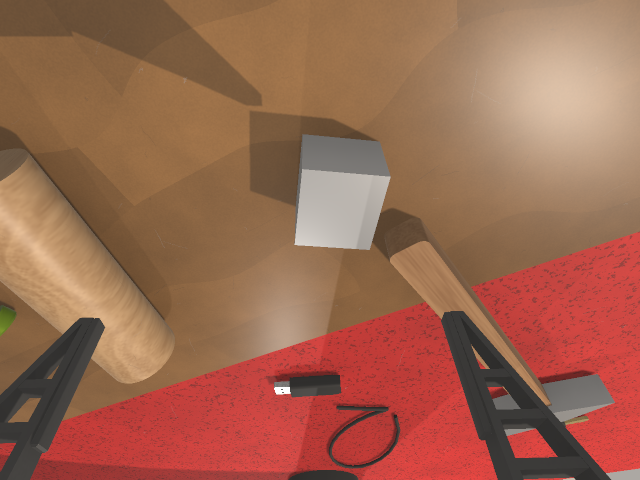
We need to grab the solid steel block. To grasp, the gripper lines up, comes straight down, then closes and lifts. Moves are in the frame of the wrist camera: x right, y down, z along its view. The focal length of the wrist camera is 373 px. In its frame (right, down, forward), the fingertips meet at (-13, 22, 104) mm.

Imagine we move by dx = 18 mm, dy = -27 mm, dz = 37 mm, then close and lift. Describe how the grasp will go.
The fingers miss it, and close on air.

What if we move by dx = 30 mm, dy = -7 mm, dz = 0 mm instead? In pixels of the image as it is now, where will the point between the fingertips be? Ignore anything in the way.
(383, 293)

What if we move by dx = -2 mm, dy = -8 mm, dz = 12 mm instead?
(273, 284)
